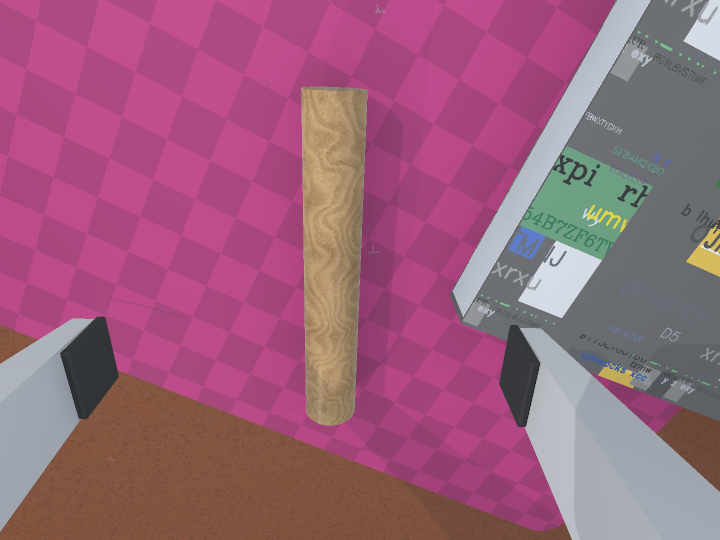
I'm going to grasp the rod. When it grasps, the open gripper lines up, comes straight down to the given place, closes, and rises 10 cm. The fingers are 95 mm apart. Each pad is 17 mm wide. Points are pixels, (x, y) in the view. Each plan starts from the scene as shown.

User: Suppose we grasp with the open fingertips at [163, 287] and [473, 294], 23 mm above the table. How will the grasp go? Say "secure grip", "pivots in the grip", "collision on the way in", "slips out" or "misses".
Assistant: misses

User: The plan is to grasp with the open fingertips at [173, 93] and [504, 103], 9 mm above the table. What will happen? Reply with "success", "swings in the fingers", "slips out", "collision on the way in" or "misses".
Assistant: success

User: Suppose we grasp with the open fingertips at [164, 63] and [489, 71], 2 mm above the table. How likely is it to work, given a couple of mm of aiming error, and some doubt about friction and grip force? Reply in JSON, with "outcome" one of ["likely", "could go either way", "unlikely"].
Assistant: {"outcome": "could go either way"}

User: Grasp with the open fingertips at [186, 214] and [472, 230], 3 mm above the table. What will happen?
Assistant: A finger hits the book on the way in.
